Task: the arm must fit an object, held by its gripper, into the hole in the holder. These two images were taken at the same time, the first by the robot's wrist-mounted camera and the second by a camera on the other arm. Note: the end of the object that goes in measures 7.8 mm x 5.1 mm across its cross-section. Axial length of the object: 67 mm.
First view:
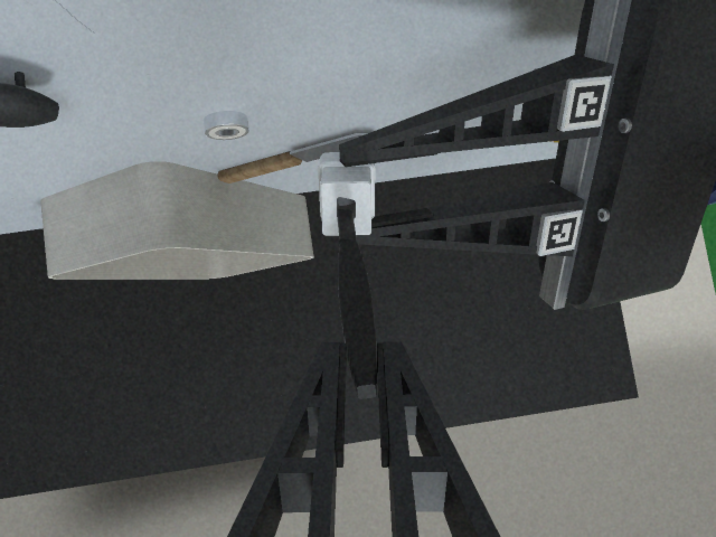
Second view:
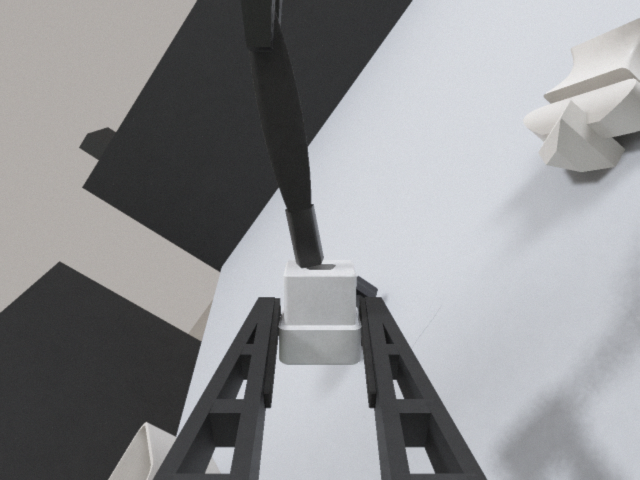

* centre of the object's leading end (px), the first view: (345, 217)
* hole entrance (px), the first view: (346, 209)
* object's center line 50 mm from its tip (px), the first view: (359, 335)
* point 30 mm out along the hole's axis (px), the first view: (344, 256)
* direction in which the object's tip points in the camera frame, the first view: [-0.09, -0.65, 0.75]
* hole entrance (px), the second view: (319, 267)
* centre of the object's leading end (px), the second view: (310, 263)
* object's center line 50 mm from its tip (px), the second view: (272, 69)
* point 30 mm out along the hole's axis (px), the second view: (319, 153)
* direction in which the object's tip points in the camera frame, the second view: [0.18, 0.94, 0.29]
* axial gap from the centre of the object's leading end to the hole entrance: 0.8 mm
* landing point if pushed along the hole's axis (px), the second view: (310, 266)
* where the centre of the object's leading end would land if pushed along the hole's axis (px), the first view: (345, 216)
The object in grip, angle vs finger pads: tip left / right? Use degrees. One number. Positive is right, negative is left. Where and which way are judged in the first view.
-5.0
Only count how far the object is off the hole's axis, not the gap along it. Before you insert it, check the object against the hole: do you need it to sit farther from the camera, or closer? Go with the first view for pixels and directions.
Closer
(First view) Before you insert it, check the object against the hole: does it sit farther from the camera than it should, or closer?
Farther
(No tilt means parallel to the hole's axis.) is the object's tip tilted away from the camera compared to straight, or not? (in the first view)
no
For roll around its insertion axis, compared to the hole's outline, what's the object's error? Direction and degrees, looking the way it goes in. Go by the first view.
Counterclockwise 4.2°
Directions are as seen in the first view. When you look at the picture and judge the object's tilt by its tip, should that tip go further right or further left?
The tip should go further right.
